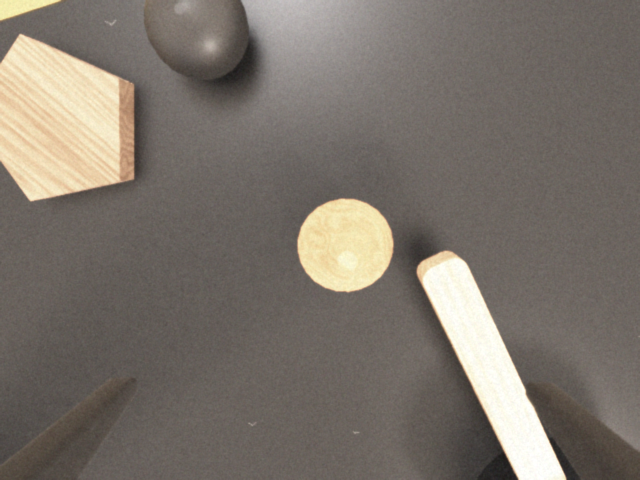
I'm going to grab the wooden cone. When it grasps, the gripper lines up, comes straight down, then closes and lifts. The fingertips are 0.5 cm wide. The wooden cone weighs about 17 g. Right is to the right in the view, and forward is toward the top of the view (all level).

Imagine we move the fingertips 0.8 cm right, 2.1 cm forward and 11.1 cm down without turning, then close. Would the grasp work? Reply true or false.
false
